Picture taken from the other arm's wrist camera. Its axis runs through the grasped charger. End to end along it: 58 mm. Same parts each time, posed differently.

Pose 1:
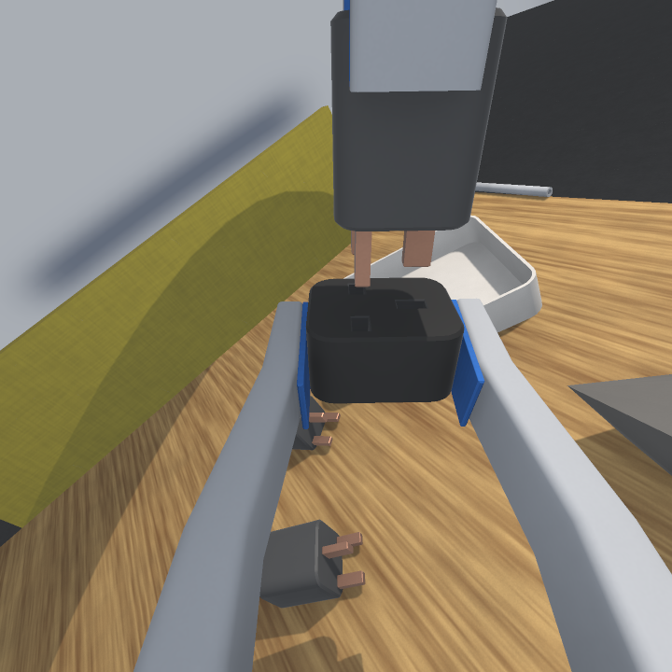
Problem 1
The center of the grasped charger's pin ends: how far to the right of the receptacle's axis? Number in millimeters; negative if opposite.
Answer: 0

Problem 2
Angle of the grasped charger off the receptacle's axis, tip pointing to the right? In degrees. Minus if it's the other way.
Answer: 0

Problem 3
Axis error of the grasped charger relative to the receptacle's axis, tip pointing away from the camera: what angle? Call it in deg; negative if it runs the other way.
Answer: 0

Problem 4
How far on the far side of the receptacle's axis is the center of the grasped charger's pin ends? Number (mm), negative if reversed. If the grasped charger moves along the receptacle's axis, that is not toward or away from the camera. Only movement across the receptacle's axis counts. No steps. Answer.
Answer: 0

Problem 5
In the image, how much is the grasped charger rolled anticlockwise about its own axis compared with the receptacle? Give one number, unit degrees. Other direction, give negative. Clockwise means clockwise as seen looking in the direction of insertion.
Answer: 0

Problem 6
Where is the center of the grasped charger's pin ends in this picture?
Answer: [390, 265]

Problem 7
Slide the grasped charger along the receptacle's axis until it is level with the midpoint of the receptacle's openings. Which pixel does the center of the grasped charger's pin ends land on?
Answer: [388, 304]

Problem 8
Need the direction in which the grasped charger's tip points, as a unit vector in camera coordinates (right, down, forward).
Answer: [0.01, 0.82, 0.58]

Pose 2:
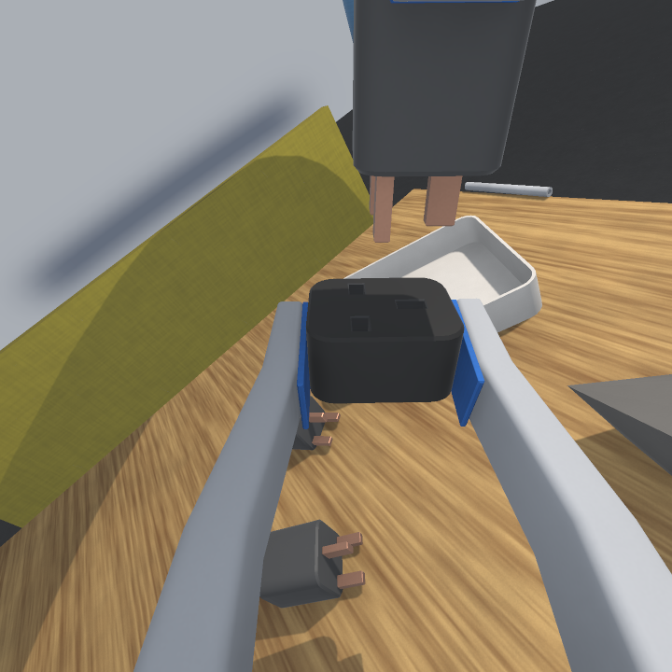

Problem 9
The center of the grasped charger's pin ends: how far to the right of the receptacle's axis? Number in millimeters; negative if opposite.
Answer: +5

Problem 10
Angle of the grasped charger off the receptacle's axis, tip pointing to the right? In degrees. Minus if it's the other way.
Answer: 0

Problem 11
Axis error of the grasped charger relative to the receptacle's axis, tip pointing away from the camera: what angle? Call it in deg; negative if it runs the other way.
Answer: 0

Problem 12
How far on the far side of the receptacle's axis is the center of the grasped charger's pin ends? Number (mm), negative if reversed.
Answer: +1

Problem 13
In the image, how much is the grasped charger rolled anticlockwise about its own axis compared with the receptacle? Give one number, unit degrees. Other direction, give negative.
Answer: -2

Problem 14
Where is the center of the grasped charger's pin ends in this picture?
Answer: [411, 224]

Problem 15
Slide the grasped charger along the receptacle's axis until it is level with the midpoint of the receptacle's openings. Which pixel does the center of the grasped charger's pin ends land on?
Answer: [403, 303]

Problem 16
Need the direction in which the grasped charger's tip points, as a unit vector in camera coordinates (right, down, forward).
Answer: [0.01, 0.82, 0.58]

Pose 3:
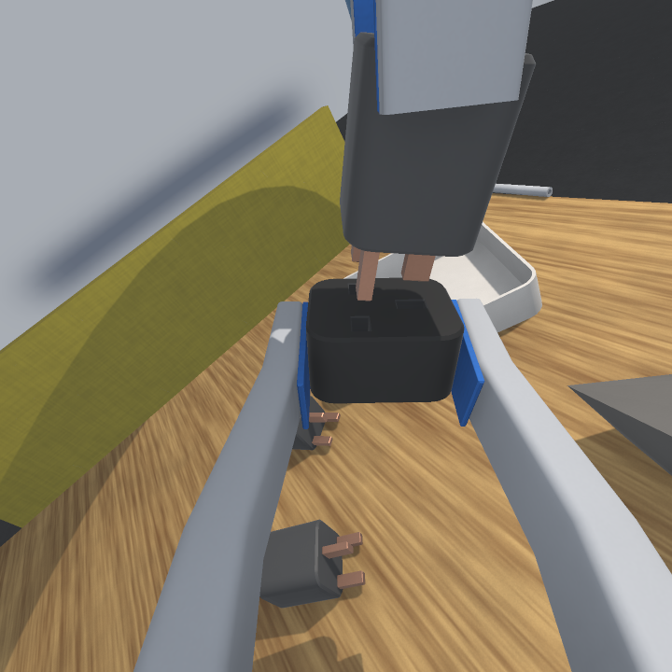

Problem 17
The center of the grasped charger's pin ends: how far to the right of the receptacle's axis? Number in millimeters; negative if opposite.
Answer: 0

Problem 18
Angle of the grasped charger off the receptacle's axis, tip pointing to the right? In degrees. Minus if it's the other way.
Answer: -6

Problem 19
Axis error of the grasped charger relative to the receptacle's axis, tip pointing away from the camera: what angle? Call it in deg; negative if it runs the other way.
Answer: +4

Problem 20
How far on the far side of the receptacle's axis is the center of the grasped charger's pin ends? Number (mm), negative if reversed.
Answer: 0

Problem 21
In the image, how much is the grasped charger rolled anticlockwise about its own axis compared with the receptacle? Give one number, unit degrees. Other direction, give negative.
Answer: +2

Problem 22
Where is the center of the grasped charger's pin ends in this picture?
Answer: [390, 277]

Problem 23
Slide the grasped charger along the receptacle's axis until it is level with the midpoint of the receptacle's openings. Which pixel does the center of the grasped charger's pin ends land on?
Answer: [388, 303]

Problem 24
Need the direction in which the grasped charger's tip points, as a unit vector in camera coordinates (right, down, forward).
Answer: [-0.08, 0.77, 0.64]

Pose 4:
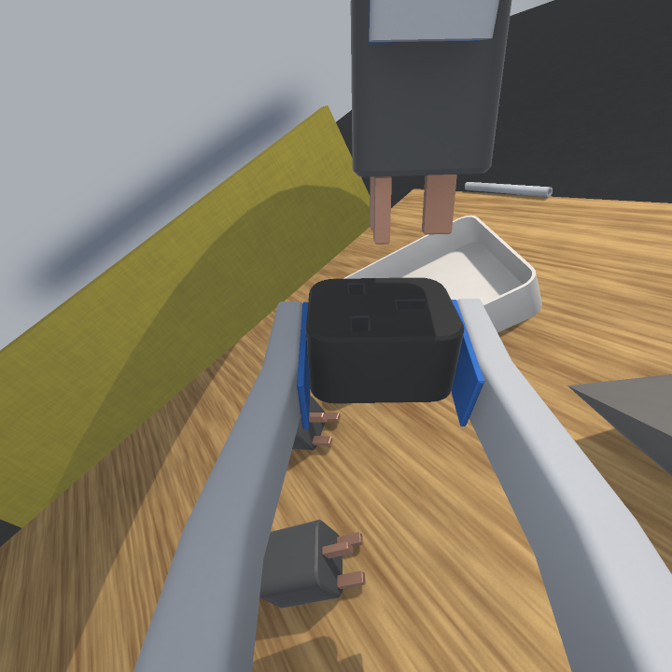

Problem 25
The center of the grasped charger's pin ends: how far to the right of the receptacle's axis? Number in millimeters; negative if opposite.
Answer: +5

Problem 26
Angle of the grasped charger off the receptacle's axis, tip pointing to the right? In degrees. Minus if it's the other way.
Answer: +3

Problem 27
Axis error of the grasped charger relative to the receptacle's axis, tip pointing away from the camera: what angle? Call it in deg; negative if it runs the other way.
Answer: -10

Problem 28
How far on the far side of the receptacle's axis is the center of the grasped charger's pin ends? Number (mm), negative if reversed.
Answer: +4

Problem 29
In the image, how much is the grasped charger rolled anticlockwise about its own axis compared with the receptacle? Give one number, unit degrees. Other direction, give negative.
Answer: -2

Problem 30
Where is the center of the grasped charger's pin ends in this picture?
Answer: [410, 234]

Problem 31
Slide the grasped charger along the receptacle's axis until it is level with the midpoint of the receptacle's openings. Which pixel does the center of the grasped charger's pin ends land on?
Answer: [404, 298]

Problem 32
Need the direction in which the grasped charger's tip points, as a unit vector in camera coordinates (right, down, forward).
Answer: [0.03, 0.91, 0.42]

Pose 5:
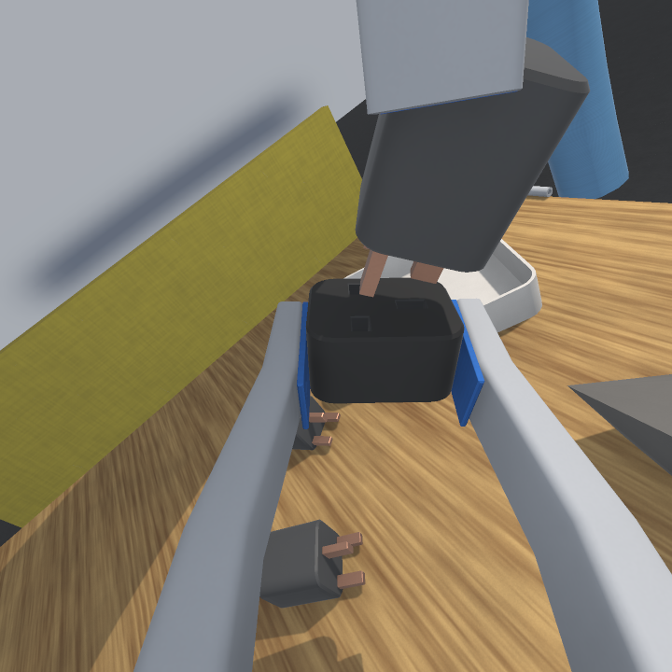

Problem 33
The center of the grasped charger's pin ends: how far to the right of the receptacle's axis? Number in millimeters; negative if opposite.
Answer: +3

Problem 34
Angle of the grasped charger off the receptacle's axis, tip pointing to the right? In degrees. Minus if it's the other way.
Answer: -14

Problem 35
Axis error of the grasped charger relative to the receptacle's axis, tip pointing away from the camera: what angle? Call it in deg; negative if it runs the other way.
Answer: +11

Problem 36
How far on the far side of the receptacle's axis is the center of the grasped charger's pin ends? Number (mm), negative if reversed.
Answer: -1

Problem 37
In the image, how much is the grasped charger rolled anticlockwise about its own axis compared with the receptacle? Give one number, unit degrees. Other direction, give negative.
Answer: -5

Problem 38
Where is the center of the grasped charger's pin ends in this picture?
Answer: [398, 272]

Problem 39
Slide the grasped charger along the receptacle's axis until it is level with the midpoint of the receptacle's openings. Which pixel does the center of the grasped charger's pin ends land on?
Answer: [395, 305]

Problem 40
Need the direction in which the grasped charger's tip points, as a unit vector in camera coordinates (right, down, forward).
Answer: [-0.19, 0.65, 0.74]
